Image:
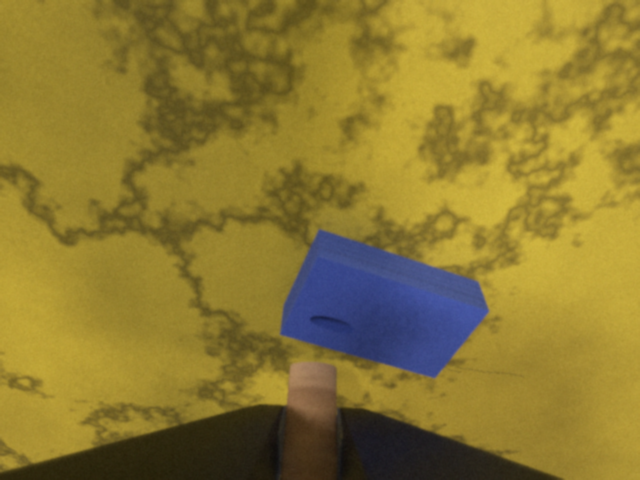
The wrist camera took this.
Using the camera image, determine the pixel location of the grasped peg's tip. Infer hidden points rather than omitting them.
(313, 367)
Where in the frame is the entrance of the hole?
(332, 324)
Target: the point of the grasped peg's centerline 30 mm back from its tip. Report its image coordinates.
(309, 472)
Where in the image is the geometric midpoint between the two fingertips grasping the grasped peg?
(310, 427)
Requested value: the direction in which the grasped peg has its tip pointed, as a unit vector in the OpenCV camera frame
[0.02, -0.57, 0.82]
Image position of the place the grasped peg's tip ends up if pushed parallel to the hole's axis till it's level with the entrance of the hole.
(313, 350)
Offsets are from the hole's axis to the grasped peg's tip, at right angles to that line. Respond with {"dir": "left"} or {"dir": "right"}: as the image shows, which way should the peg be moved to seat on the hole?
{"dir": "right"}
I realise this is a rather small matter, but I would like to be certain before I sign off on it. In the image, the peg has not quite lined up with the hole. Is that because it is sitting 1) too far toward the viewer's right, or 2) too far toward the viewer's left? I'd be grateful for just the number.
2
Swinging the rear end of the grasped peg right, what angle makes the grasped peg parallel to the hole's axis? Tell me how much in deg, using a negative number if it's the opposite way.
0
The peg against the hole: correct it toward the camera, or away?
toward the camera
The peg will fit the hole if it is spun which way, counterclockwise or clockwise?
clockwise
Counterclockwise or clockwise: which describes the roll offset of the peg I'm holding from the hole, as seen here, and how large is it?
Counterclockwise, 19°.
